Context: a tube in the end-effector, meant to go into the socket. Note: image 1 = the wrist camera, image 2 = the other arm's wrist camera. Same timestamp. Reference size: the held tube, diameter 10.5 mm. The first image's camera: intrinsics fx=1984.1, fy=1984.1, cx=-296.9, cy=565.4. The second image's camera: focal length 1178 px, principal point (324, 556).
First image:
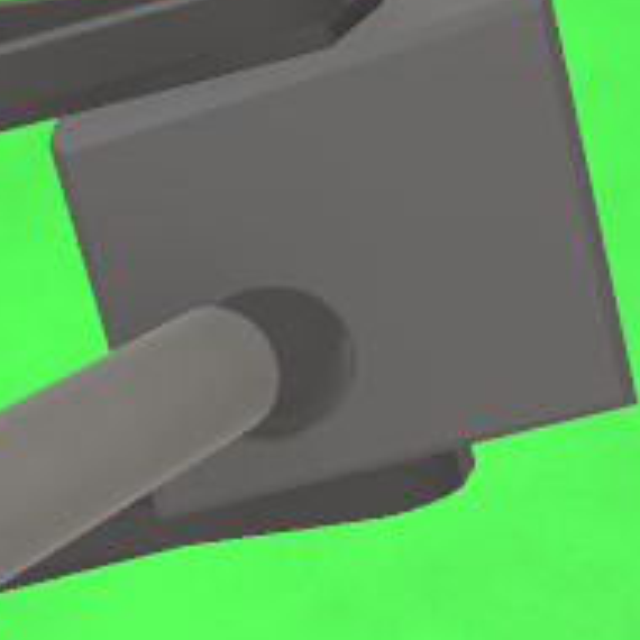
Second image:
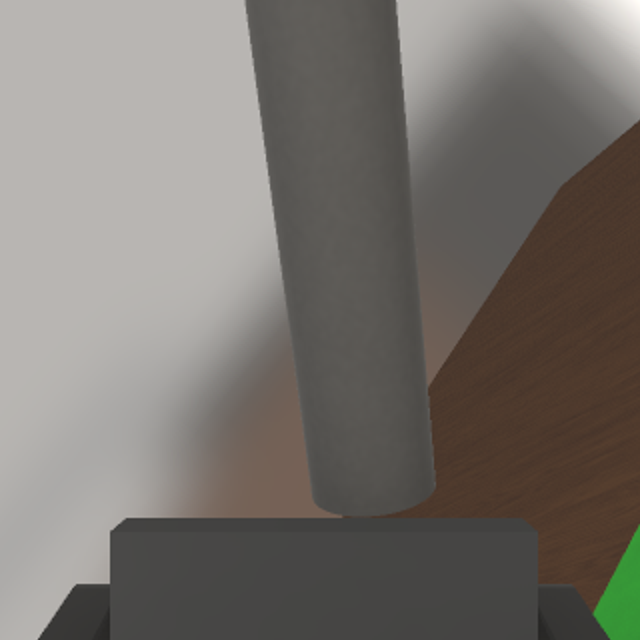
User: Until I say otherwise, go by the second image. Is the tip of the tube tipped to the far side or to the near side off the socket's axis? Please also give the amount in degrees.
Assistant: far side, 27°
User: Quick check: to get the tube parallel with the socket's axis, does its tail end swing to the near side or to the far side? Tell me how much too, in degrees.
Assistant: far side, 27°
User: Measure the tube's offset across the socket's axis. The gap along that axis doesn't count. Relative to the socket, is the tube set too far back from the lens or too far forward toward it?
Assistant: Too far forward toward the lens, 3.9 mm.
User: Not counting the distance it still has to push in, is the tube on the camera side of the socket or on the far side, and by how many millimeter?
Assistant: On the camera side, 3.9 mm.
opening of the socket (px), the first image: (269, 366)
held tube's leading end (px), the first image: (217, 371)
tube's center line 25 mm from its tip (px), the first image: (49, 466)
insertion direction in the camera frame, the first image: [0.23, -0.38, 0.90]
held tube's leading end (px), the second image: (373, 489)
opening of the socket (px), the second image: (388, 520)
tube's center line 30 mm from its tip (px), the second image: (332, 114)
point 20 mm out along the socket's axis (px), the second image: (388, 290)
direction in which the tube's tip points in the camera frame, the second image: [0.12, 0.88, 0.46]
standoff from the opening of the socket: 0.26 cm
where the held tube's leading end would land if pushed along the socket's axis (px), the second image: (373, 519)
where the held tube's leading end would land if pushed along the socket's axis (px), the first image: (216, 362)
